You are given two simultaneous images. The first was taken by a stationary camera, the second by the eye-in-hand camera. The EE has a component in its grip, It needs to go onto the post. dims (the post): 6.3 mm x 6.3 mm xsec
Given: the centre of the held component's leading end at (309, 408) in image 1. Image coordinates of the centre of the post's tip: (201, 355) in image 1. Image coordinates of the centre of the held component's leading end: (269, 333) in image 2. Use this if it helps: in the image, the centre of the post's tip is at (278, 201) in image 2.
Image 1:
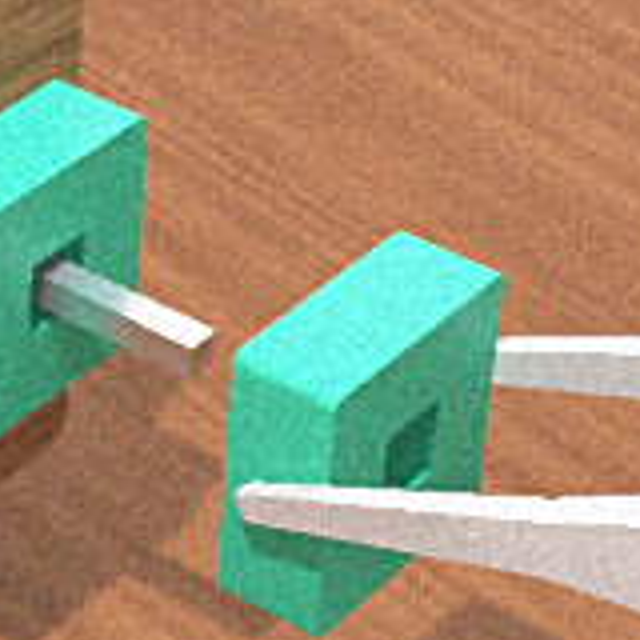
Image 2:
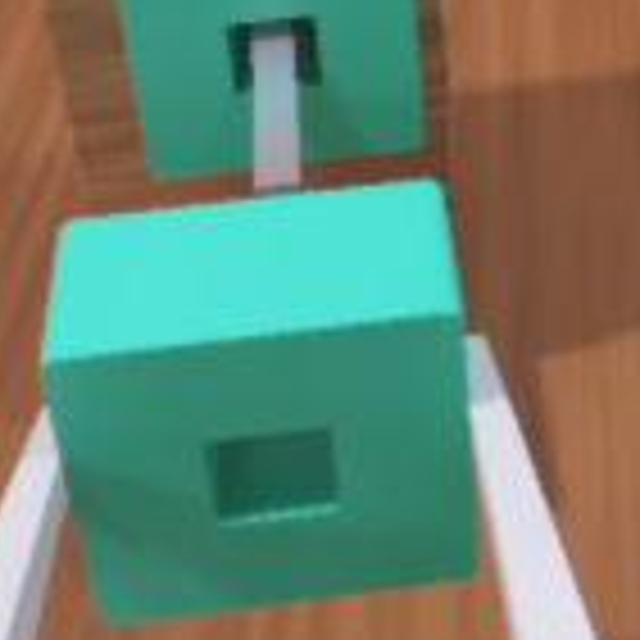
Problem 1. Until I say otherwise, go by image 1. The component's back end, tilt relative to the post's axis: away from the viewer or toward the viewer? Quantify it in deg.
0 degrees
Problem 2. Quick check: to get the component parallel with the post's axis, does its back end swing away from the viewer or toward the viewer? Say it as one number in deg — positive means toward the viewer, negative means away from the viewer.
0
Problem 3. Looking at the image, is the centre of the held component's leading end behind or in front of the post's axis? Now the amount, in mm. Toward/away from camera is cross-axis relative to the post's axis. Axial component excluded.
2 mm in front
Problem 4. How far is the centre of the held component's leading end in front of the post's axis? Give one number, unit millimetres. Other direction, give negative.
+2
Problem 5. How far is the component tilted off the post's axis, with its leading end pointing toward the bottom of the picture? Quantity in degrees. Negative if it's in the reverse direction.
0
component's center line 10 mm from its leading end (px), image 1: (362, 433)
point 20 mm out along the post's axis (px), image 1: (302, 403)
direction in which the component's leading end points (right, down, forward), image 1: [-0.74, -0.34, 0.58]
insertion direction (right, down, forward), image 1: [-0.74, -0.34, 0.58]
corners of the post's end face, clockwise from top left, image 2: (254, 187), (298, 182), (302, 215), (259, 220)
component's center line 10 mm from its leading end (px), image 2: (270, 405)
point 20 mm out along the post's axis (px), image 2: (282, 322)
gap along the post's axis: 23 mm
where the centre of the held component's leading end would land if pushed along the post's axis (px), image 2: (266, 196)
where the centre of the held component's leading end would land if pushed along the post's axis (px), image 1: (196, 353)
